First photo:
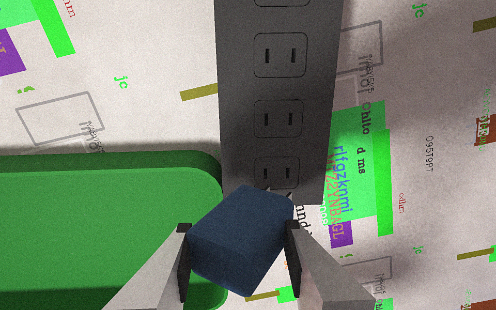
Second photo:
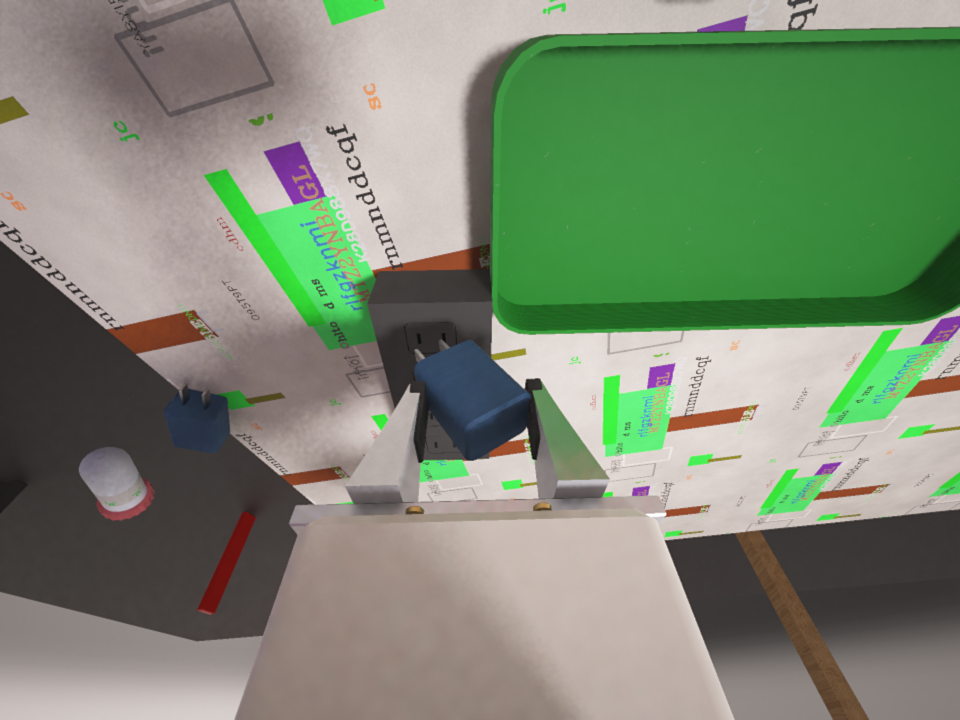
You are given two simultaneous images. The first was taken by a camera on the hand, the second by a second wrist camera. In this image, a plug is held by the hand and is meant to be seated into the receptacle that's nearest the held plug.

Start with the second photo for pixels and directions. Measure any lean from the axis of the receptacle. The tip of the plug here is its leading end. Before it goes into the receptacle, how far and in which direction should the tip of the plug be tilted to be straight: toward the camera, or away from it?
8.7° toward the camera
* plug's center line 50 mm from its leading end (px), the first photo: (227, 252)
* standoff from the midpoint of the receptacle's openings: 14.1 mm
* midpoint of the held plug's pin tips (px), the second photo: (428, 349)
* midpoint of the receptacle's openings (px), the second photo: (431, 338)
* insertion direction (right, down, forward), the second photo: [-0.02, -0.68, 0.73]
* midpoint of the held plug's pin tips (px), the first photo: (279, 193)

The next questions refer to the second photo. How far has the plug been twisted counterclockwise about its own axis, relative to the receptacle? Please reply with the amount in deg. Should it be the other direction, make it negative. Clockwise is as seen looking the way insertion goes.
0.0
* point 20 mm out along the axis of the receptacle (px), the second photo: (428, 365)
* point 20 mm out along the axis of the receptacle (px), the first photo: (281, 191)

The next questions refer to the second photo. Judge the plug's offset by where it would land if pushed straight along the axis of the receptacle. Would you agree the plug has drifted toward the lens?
Yes

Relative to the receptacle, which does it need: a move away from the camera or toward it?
away
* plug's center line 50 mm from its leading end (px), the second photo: (489, 417)
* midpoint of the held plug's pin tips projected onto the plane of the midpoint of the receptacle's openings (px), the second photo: (430, 330)
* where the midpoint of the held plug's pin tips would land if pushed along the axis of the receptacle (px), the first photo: (276, 181)
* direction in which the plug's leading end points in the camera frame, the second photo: [-0.56, -0.54, 0.63]
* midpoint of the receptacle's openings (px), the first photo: (276, 173)
